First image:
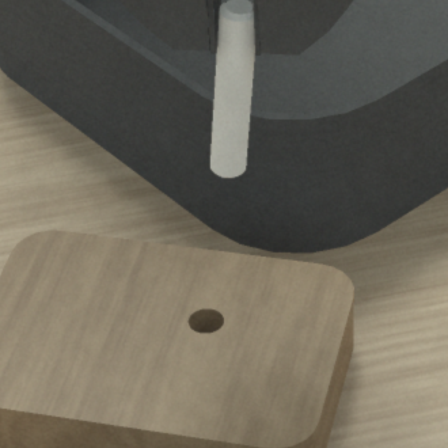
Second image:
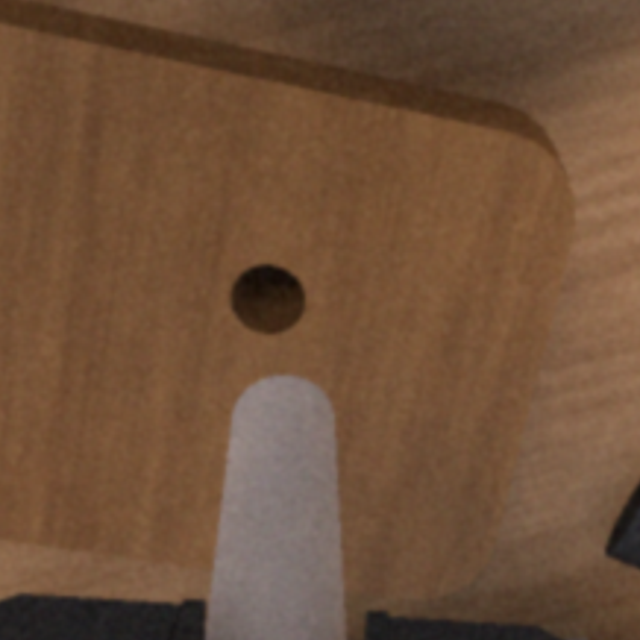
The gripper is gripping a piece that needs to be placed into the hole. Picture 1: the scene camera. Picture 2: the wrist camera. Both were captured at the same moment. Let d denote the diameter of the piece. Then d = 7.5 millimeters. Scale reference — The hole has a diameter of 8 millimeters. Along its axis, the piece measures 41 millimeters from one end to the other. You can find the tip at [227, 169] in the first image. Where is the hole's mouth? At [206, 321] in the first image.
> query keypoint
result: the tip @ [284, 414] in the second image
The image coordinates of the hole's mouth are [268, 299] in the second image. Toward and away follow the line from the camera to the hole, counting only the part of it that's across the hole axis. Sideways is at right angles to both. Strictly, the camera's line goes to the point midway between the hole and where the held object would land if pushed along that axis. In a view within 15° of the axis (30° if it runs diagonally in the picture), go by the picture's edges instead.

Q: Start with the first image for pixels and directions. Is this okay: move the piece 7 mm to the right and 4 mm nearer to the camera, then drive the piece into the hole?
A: No. That move goes the wrong way. Tilt the piece's back end 5.5° to the left, pivoting on its tip. Shift the piece 7 mm to the left and 4 mm nearer to the camera. Then slide it straight in.
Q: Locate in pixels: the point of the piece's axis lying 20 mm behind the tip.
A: [233, 93]
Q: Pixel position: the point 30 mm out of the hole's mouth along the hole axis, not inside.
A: [198, 218]
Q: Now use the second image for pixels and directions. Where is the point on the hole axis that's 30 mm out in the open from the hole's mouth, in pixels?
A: [222, 421]
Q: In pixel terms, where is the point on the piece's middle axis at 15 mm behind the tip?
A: [280, 518]
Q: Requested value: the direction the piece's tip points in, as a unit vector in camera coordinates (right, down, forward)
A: [-0.19, -0.34, 0.92]
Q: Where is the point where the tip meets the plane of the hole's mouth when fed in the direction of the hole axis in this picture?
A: [326, 256]
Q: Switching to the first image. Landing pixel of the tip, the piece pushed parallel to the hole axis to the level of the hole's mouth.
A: [235, 305]
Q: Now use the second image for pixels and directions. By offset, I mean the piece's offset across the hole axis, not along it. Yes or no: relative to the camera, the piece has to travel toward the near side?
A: No
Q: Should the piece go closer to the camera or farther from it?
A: Farther
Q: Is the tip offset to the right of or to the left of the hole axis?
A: right
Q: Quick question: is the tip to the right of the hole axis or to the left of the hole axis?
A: right
